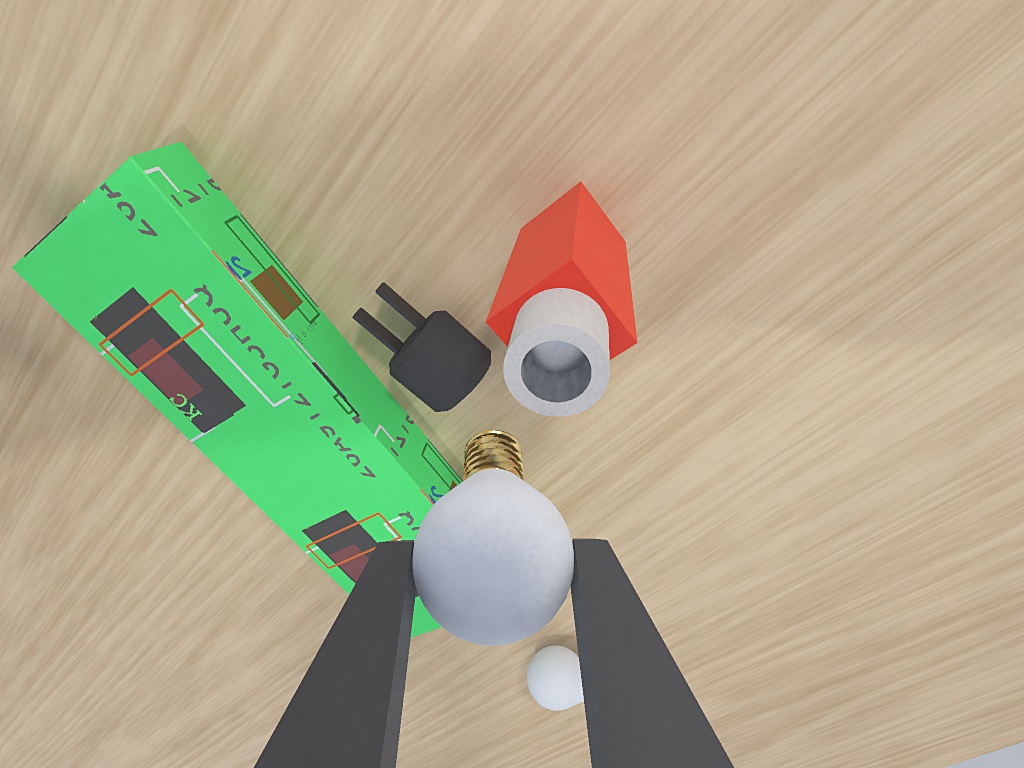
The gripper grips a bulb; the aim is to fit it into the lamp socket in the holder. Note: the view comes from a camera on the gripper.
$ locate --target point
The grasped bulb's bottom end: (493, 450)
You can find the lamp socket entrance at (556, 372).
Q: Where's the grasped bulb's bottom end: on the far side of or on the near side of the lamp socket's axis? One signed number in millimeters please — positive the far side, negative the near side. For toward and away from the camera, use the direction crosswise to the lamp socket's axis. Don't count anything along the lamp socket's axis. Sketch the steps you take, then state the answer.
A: Leading end at (493, 450), lamp socket at (556, 372)
Gap along the axis ≈ 1.0 mm
Pushed straight in, it lands at (494, 447)
Its miss has a component of 85.3 px to the far side
Scale that way ≈ 4.18 px/mm
Offset = 85.3 / 4.18 = 20.4 mm
=> 20.4
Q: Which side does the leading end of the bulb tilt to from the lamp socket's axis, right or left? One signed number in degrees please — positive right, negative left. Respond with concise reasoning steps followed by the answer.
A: Leading end at (493, 450)
30 mm back along its center line: (493, 569)
If it were straight, that would be at (466, 559)
The difference has a component of 28.5 px right
At about 6.05 px/mm, that's 28.5 / 6.05 = 4.7 mm
Its back end leans asin(4.7 / 30) = 9° that way, so its leading end points left
=> -9
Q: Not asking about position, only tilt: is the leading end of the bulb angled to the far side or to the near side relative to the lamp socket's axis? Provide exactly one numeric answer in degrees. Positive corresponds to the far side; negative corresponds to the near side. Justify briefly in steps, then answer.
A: If it were straight, the bulb would be seen about 38° from end-on
It's seen about 41° from end-on
Its back end leans 41 - 38 = 3° to the far side, so its leading end points to the near side
=> -3
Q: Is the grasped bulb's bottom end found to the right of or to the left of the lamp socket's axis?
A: Left
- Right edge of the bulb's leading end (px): (520, 452)
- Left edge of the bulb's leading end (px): (465, 447)
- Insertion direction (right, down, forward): [0.12, -0.51, 0.85]
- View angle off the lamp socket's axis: 30°
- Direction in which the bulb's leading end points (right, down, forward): [-0.03, -0.57, 0.82]
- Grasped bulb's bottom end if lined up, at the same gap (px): (555, 375)
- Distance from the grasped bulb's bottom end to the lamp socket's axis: 22.4 mm
